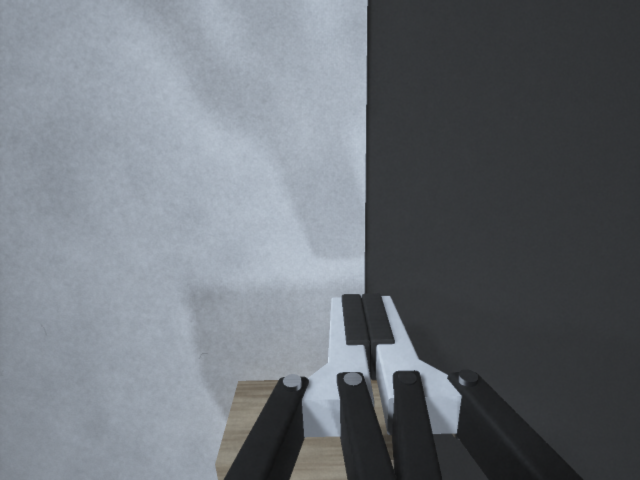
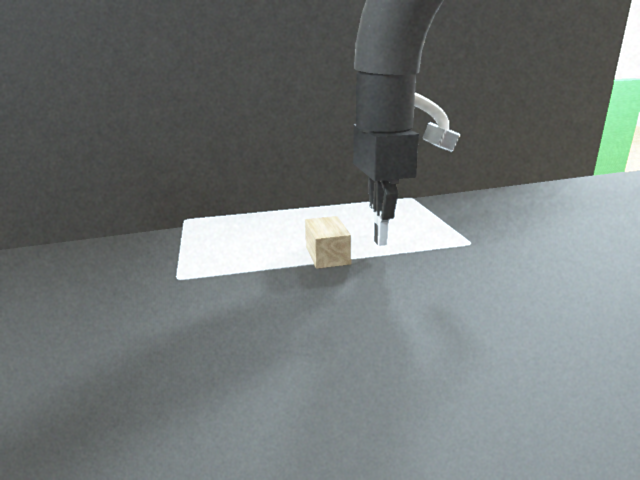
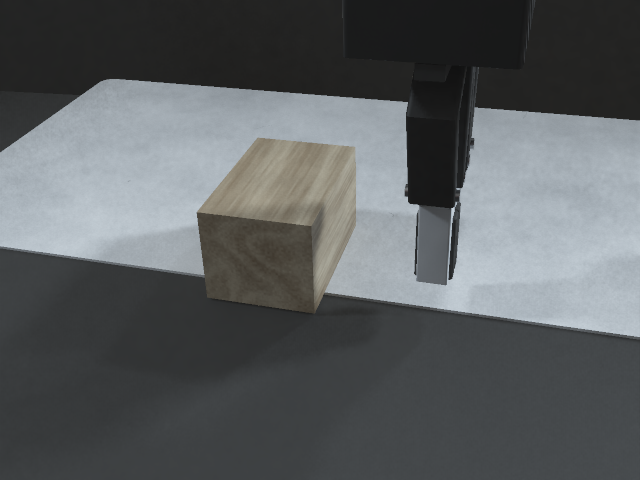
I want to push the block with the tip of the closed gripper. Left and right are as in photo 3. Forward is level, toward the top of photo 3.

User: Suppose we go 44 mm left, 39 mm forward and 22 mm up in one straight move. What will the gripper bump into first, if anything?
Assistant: The block
